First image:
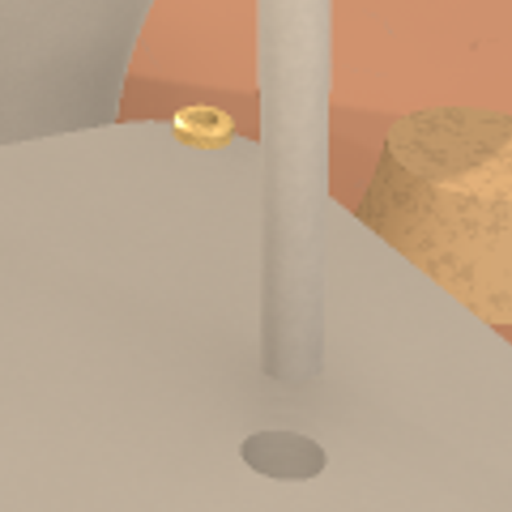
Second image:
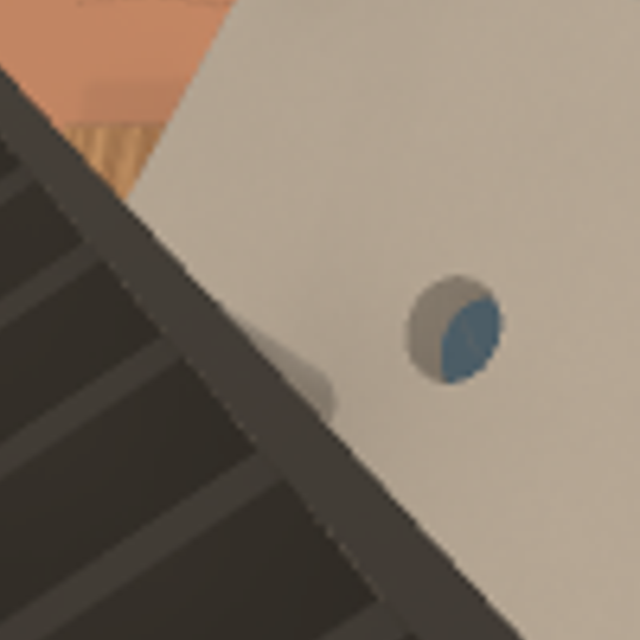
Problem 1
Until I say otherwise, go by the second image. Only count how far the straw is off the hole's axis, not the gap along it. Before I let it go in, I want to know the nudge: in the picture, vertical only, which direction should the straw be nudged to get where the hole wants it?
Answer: Up
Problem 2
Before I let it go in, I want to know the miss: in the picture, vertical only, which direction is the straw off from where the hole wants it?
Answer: Down
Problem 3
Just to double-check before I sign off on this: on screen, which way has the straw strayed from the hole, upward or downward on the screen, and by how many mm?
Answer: Downward, 9 mm
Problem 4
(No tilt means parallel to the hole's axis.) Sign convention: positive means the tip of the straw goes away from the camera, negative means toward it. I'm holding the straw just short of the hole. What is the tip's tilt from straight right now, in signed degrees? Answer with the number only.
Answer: 11
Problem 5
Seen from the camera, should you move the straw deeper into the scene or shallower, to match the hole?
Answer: Shallower
